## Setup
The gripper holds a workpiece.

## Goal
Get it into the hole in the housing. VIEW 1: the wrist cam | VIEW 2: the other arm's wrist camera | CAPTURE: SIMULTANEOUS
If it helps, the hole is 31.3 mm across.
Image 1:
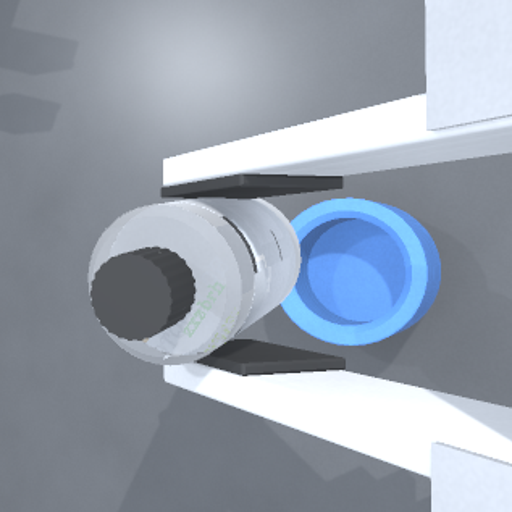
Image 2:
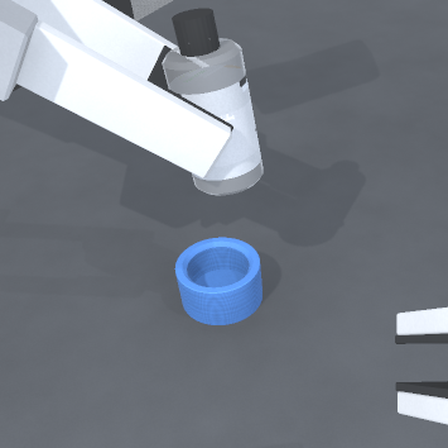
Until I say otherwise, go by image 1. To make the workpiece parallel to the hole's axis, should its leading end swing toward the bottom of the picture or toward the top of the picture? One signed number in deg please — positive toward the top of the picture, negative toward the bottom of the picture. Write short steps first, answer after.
Leading end at (238, 255)
50 mm back along its center line: (162, 284)
If it were straight, that would be at (136, 257)
The difference has a component of 28.5 px toward the bottom of the picture
At about 5.3 px/mm, that's 28.5 / 5.3 = 5.4 mm
Its back end leans asin(5.4 / 50) = 6° that way, so its leading end points toward the top of the picture
=> -6
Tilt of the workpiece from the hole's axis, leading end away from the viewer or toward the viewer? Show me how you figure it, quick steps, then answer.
If it were straight, the workpiece would be seen about 22° from end-on
It's seen about 17° from end-on
Its back end leans 22 - 17 = 5° toward the viewer, so its leading end points away from the viewer
=> Away
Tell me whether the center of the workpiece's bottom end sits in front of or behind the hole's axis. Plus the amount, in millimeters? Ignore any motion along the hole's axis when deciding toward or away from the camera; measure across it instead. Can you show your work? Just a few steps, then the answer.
Image 1: leading end at (238, 255), hole at (344, 271)
Image 2: leading end at (229, 180), hole at (217, 263)
Let g be the gap along the axis, d the offset away from image 1's camera, and s the offset downward in image 1
s ≈ -5.9 mm
In image 1 it looks 23.2 mm out along the axis: 0.26 g + 0.97 d + 0.05 s = 23.2
In image 2 it looks 34.5 mm out along the axis: 0.77 g - 0.03 d + 0.64 s = 34.5
Solving: g = 50.1 mm, d = 10.8 mm
=> 10.8 mm behind
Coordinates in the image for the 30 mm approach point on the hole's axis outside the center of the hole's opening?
(312, 274)
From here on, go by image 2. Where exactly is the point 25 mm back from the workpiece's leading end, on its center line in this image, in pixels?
(217, 123)
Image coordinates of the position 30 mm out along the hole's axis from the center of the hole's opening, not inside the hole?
(209, 213)
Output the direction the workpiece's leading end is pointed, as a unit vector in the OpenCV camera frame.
[0.14, 0.73, 0.67]
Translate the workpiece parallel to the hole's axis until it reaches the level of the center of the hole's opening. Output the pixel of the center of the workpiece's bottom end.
(240, 268)
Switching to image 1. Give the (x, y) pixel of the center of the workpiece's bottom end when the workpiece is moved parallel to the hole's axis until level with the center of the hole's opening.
(304, 253)
